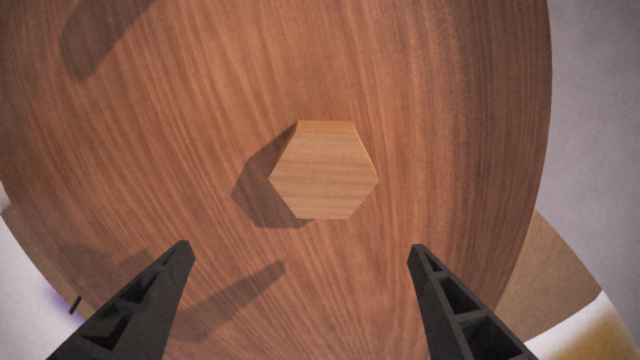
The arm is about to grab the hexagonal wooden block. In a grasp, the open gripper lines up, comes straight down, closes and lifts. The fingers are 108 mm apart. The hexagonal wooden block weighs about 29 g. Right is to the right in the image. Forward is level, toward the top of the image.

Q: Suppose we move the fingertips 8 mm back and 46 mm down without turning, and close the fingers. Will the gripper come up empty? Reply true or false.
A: true

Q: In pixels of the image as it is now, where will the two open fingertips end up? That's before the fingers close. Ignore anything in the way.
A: (221, 210) and (387, 211)

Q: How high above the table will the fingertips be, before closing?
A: 8 mm

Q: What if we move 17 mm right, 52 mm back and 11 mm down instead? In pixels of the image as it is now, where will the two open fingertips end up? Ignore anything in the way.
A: (247, 295) and (411, 294)

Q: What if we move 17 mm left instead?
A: (165, 246) and (374, 255)

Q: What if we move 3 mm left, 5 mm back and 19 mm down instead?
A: (201, 233) and (393, 236)

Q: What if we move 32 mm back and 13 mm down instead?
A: (215, 271) and (392, 274)

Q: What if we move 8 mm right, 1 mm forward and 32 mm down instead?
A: (223, 210) and (407, 211)

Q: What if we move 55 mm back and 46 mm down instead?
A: (235, 259) and (377, 261)
